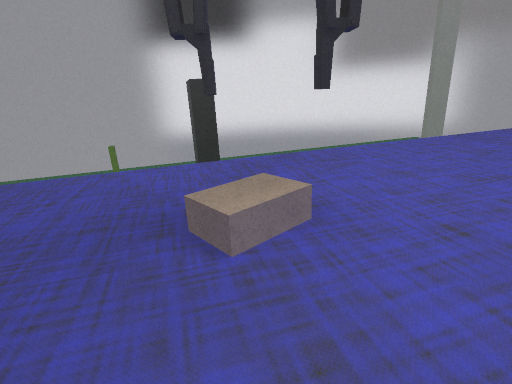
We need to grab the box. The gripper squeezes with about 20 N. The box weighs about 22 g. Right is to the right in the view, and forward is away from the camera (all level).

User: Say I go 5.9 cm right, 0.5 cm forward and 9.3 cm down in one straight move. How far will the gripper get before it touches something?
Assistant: About 7.3 cm
